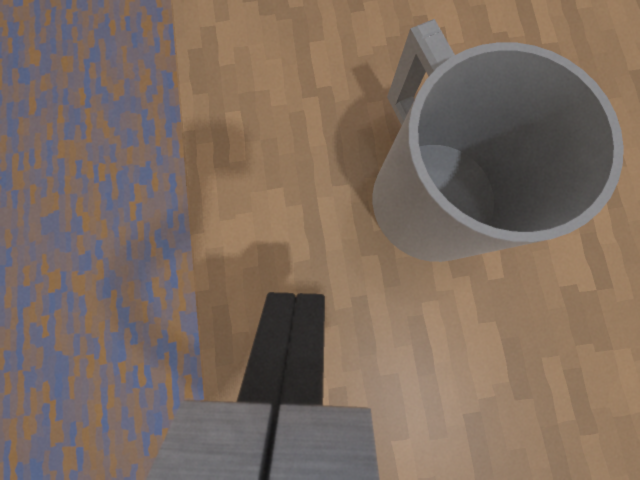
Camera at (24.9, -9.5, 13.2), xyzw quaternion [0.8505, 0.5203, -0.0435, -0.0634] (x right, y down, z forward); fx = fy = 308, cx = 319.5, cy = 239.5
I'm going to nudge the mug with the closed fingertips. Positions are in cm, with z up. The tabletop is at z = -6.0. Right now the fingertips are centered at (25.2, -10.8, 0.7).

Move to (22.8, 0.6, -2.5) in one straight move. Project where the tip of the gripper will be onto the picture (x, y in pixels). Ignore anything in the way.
(474, 164)

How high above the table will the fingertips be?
3.5 cm

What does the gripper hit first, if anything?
The mug
